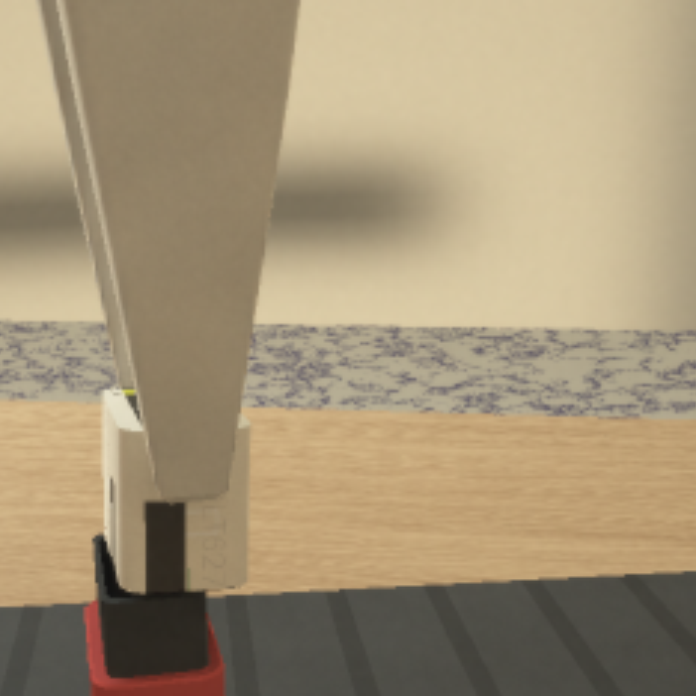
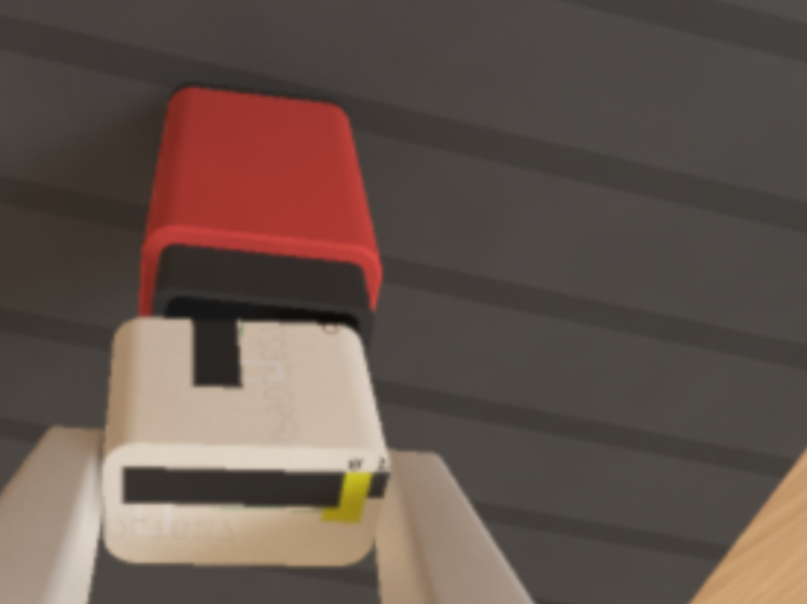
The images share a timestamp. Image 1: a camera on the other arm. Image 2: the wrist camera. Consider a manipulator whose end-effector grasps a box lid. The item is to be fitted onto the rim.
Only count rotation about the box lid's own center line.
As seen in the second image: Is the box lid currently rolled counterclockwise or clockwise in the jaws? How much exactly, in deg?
0°
